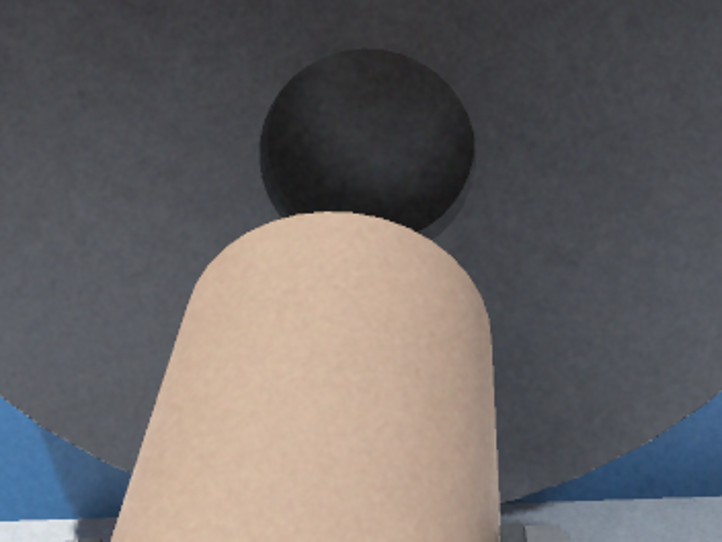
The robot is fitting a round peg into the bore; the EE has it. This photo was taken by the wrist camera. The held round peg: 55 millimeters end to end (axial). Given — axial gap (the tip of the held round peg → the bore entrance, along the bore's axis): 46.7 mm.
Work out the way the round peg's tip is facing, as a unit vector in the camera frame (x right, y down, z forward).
[0.01, -0.42, 0.91]
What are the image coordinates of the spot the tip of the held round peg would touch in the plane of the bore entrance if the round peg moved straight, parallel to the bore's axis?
(369, 193)
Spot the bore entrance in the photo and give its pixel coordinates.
(367, 156)
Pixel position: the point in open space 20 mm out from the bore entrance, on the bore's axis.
(357, 197)
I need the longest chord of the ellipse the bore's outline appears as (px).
217 px
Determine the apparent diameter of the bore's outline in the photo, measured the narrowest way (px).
210 px
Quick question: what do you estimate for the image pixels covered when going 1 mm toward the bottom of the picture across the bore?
7.6
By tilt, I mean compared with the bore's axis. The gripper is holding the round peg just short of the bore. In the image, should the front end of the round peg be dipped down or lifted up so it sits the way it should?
down
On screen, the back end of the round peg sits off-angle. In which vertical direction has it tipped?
Down
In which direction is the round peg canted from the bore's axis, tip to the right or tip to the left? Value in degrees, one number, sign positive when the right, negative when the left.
1
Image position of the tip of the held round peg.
(339, 328)
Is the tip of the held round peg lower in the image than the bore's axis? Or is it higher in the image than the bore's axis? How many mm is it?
lower, 5.0 mm
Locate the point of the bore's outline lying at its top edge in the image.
(366, 48)
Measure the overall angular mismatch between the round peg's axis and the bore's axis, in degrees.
16°
